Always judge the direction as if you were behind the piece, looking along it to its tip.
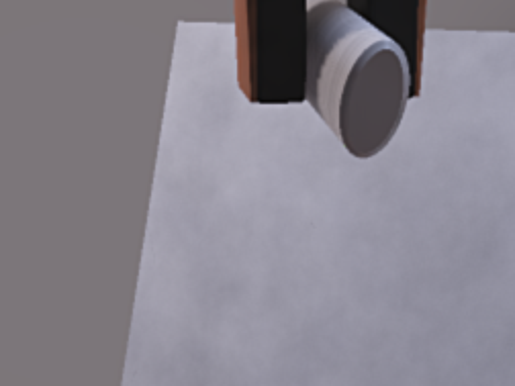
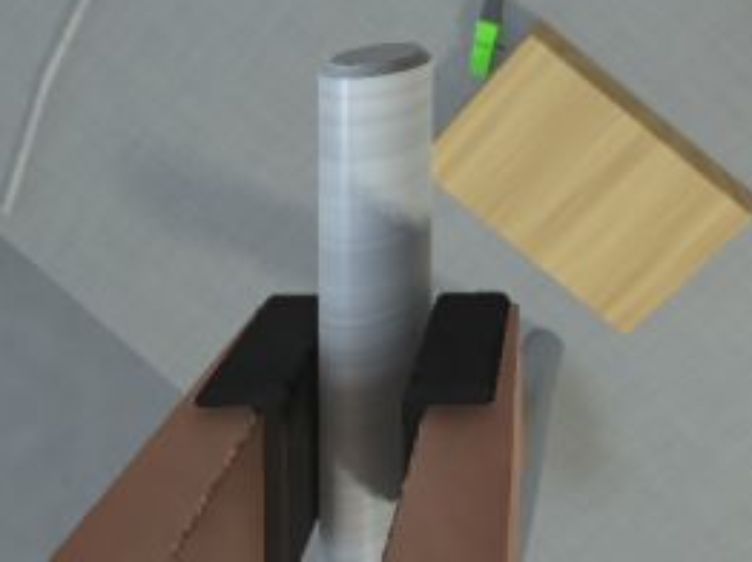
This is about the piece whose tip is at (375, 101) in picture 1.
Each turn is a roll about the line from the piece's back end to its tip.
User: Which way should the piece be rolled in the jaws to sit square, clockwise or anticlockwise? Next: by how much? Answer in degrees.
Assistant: 11.8° clockwise

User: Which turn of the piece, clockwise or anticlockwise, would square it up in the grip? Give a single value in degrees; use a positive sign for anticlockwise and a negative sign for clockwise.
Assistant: -11.8
